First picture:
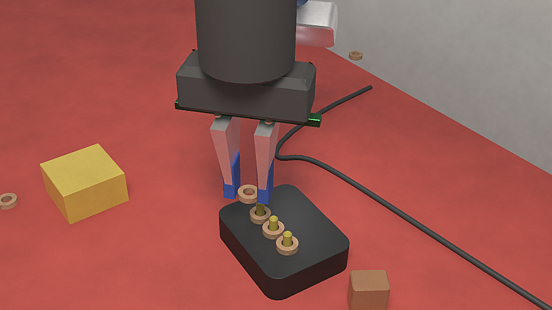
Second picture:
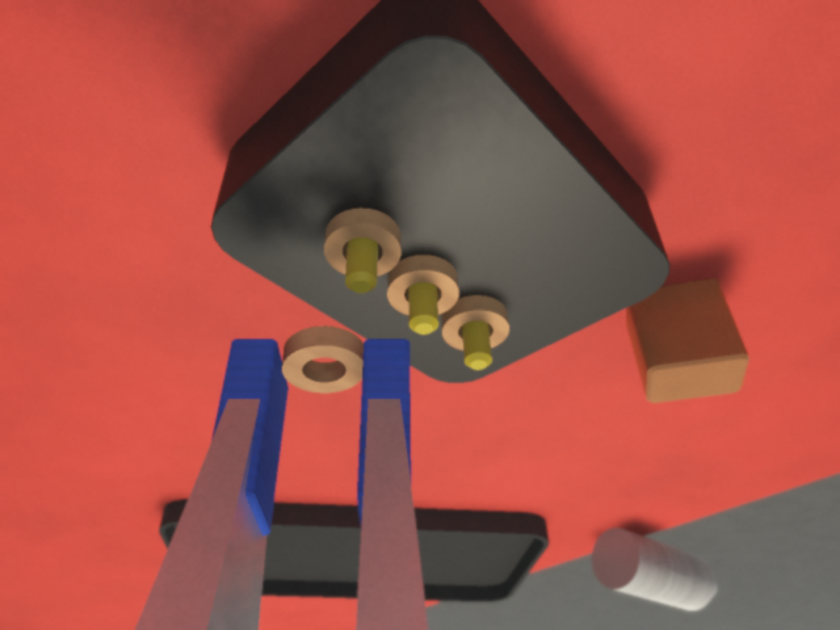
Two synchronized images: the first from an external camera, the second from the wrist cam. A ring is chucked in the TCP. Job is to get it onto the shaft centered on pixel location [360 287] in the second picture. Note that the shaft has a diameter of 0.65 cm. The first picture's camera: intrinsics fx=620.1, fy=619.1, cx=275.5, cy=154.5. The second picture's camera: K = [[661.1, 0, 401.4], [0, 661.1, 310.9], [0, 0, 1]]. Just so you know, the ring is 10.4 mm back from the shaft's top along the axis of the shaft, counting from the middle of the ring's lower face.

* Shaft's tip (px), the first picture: [260, 202]
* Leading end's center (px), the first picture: [248, 196]
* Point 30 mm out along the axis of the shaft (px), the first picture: [260, 171]
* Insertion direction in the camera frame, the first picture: [-0.02, 0.81, 0.59]
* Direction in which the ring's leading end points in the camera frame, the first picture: [-0.07, 0.80, 0.60]
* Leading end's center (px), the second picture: [324, 350]
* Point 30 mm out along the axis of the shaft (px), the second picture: [353, 417]
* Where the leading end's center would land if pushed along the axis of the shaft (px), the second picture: [328, 309]
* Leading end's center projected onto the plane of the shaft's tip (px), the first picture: [248, 207]
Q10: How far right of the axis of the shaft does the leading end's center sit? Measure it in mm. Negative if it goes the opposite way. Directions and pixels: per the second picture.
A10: -6.3
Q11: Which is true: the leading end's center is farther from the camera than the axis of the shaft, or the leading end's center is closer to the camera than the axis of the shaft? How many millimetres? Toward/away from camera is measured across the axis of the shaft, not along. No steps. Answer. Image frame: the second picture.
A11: Farther, 8.0 mm
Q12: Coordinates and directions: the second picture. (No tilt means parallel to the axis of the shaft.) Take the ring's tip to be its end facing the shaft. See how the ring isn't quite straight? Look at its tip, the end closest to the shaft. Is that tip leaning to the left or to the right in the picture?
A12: Left
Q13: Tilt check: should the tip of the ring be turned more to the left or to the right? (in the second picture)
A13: right
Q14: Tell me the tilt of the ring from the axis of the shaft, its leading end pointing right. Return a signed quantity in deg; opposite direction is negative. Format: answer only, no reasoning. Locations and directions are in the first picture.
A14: -3
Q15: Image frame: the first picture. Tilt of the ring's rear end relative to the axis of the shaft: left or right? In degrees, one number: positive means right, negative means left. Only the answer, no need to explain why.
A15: 3
